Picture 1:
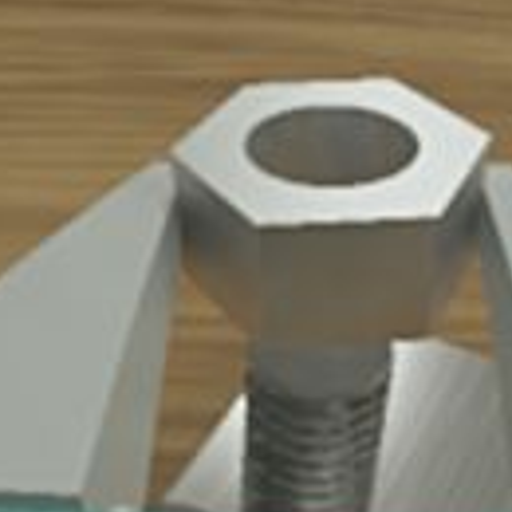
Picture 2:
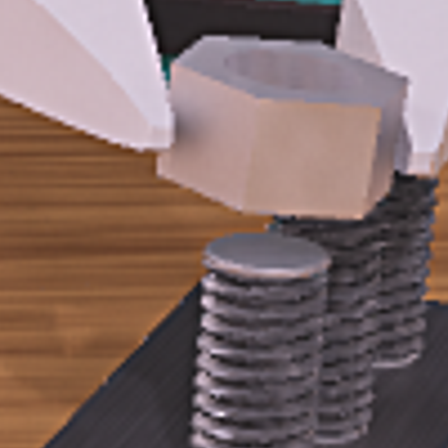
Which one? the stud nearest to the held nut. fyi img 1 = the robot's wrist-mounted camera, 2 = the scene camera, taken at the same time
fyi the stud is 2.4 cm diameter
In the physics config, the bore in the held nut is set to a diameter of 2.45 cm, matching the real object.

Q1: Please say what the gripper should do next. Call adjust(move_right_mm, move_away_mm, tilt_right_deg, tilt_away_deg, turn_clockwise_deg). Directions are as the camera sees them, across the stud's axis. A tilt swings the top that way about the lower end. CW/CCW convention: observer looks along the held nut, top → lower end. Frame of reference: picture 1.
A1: adjust(-0.1, -2.6, 5, -1, 0)
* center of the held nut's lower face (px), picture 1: x=331, y=264
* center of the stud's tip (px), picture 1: x=321, y=344
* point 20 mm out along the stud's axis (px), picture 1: x=333, y=238
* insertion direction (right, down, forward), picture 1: [-0.10, 0.82, 0.57]
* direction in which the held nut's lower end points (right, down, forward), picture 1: [-0.02, 0.83, 0.56]
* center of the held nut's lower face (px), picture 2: x=273, y=182
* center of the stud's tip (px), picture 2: x=267, y=250
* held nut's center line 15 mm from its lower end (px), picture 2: x=287, y=100
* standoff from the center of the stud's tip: 13.5 mm
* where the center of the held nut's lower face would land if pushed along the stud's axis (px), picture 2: x=268, y=254
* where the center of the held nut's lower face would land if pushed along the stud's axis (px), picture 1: x=323, y=333
